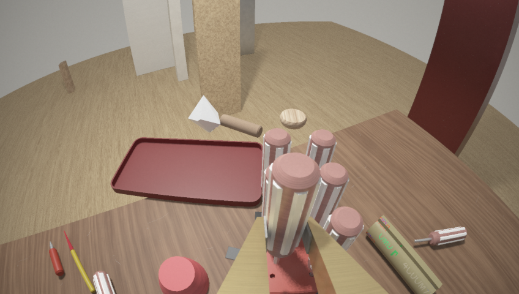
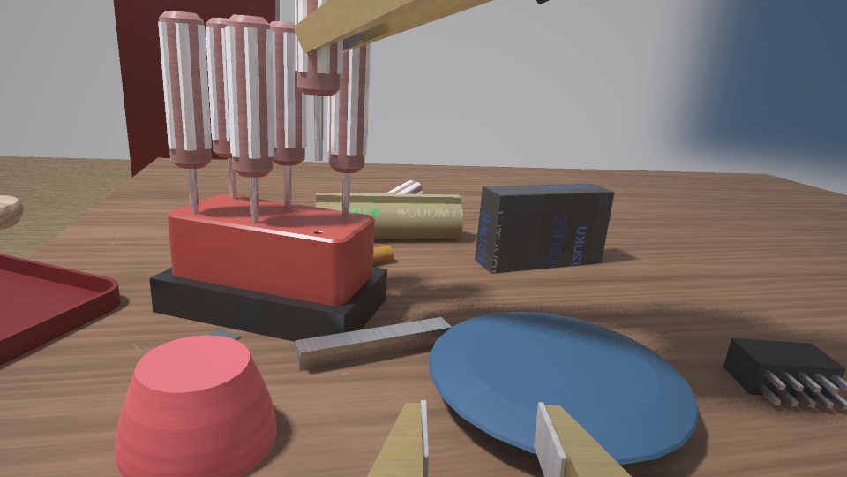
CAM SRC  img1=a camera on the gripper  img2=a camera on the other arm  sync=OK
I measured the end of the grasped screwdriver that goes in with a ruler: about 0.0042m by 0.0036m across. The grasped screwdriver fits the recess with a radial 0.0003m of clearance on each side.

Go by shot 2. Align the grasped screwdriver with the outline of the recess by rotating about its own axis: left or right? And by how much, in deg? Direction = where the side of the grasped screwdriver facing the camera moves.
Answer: Can't tell exactly from this view: somewhere between 36 deg left and 13 deg right. A closer look or another angle would help.
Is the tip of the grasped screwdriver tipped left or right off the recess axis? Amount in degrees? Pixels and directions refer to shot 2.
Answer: 0 deg
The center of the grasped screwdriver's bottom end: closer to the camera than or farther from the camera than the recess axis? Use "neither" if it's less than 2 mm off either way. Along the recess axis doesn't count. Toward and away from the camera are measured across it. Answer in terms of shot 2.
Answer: neither
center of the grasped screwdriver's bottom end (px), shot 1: [276, 262]
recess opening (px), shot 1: [272, 276]
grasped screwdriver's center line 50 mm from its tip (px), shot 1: [283, 230]
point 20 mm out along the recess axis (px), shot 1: [274, 269]
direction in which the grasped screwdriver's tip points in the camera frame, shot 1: [-0.02, 0.75, 0.66]
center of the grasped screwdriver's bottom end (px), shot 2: [318, 160]
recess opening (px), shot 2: [318, 232]
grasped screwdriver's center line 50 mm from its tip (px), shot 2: [319, 48]
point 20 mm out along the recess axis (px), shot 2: [318, 193]
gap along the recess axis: 36.2 mm
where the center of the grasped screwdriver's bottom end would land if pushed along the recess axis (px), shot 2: [318, 232]
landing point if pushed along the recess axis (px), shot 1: [272, 276]
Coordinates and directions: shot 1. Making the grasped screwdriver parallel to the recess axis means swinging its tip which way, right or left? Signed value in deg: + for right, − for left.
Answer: 0
